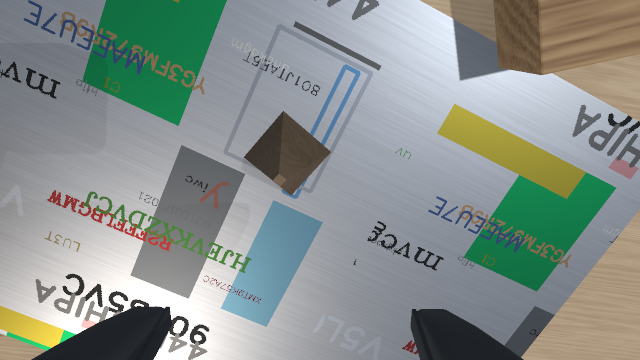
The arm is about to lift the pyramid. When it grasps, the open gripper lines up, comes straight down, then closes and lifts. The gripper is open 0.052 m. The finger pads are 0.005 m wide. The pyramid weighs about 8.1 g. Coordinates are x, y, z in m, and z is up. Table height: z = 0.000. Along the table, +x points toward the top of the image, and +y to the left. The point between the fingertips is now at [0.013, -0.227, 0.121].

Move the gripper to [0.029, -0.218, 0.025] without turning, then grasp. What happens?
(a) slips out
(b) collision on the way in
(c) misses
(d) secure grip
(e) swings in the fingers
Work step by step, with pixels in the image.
Open fingertips: [223, 140] and [347, 141]
Their height above the table: 0.025 m
Way in: clear.
Between the pads: nothing. They close 0.002 m to the side of it.
Answer: c
